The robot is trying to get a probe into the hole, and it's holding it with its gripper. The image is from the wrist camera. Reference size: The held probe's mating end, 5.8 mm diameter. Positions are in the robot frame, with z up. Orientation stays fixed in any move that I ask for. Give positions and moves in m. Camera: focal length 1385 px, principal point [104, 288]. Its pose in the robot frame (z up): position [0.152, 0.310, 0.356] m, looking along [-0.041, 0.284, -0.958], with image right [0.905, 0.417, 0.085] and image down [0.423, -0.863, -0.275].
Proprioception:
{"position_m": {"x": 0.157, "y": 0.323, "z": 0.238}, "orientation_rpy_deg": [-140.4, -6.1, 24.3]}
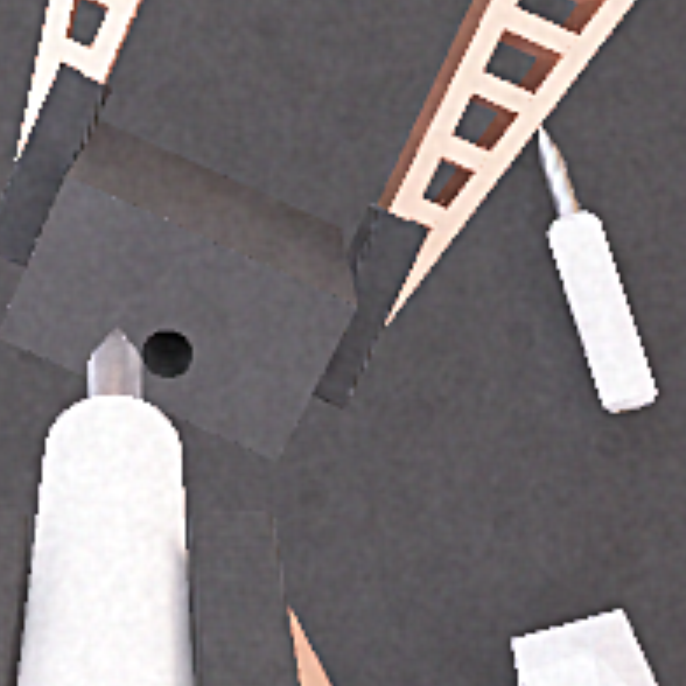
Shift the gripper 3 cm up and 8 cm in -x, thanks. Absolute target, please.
{"x": 0.077, "y": 0.323, "z": 0.268}
